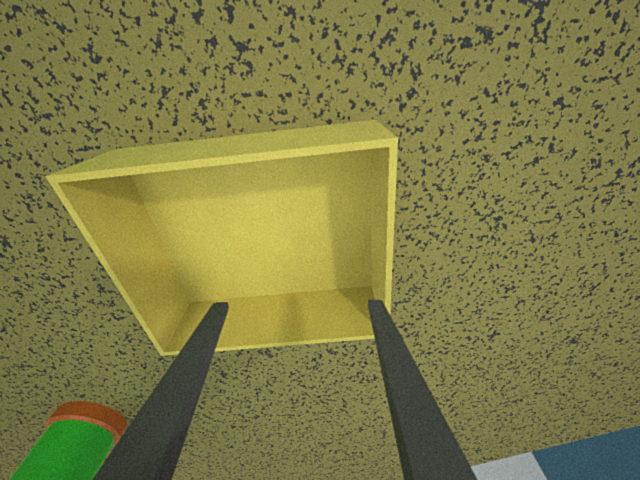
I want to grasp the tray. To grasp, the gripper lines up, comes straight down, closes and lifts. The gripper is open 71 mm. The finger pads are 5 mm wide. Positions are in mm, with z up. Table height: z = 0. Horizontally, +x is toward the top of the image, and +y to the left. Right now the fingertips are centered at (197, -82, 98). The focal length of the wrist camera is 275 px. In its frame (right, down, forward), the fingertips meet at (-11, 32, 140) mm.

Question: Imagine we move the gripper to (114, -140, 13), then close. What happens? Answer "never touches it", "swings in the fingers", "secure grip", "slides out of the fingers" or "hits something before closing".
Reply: hits something before closing
